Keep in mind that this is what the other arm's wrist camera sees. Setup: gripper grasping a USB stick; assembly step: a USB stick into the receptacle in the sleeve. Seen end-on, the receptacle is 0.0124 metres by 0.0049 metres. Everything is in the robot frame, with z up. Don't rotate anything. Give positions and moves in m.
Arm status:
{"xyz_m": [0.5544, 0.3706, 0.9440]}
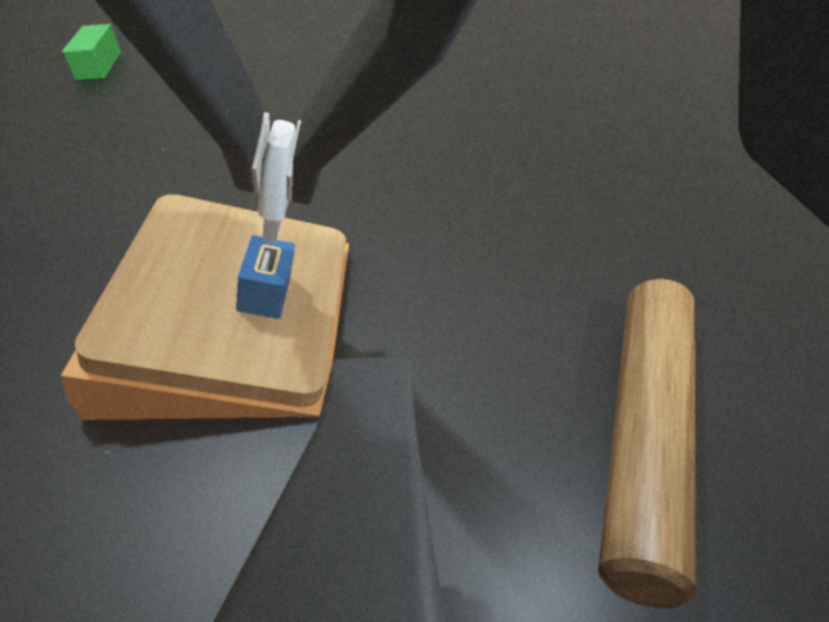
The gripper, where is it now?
[0.5544, 0.3706, 0.9440]
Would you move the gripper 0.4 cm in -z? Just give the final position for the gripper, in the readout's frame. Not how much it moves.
[0.5544, 0.3706, 0.9400]
